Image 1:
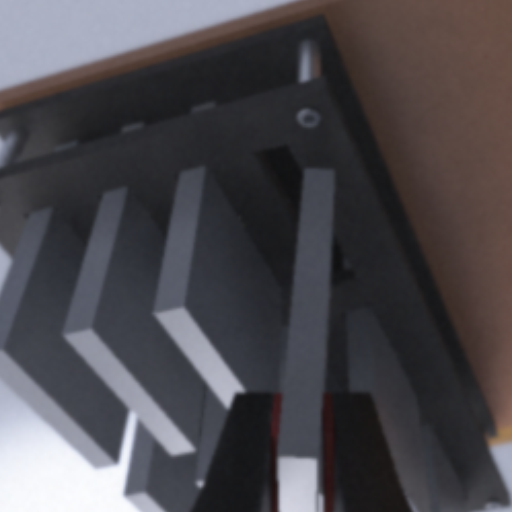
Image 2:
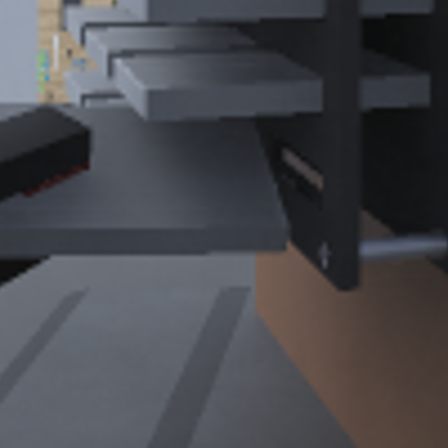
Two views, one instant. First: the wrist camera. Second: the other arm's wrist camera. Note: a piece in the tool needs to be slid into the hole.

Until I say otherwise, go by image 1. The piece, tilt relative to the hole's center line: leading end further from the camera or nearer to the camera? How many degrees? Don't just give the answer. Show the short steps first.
If it were straight, the piece would be seen about 50° from end-on
It's seen about 52° from end-on
Its rear end leans 52 - 50 = 2° further from the camera, so its leading end points nearer to the camera
=> 2 degrees nearer

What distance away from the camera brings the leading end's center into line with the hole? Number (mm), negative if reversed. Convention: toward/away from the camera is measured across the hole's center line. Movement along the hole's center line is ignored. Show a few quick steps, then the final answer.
Image 1: leading end at (318, 240), hole at (309, 221)
Image 2: leading end at (267, 175), hole at (293, 166)
Let g be the gap along the axis, d the offset away from image 1's camera, and s the offset to the right in image 1
s ≈ 1.9 mm
In image 1 it looks 4.2 mm out along the axis: 0.75 g + 0.66 d = 4.2
In image 2 it looks 5.5 mm out along the axis: 0.97 g + 0.2 d + 0.13 s = 5.5
Solving: g = 5.4 mm, d = 0.3 mm
=> -0.3

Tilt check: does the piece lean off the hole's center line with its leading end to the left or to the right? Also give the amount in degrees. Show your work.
Leading end at (318, 240)
50 mm back along its center line: (301, 478)
If it were straight, that would be at (320, 473)
The difference has a component of 19.5 px to the left
At about 5.85 px/mm, that's 19.5 / 5.85 = 3.3 mm
Its rear end leans asin(3.3 / 50) = 4° that way, so its leading end points to the right
=> 4 degrees right

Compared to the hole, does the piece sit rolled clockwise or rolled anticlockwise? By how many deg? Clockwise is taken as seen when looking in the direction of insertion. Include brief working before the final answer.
Across its leading end, its midline runs from (304, 240) to (331, 241)
Matched to the hole, that would run from (305, 243) to (331, 238)
So it's rolled about 20° clockwise
=> 20 degrees clockwise

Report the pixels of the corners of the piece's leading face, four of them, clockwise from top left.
(304, 167), (334, 169), (329, 303), (304, 302)

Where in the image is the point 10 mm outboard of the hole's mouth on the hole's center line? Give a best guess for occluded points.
(309, 256)

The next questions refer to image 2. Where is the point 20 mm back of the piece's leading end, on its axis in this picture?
(172, 175)

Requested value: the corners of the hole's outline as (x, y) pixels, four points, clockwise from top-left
(267, 130), (322, 173), (322, 209), (267, 161)

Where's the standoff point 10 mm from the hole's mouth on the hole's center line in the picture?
(246, 170)

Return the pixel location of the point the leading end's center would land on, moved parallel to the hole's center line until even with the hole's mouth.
(291, 173)

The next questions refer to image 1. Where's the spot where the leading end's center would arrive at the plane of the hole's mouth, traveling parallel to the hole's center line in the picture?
(317, 222)

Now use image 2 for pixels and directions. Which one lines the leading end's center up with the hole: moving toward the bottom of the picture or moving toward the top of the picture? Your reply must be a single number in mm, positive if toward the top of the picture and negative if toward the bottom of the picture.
+1.4

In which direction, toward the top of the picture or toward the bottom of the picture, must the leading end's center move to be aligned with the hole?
Up
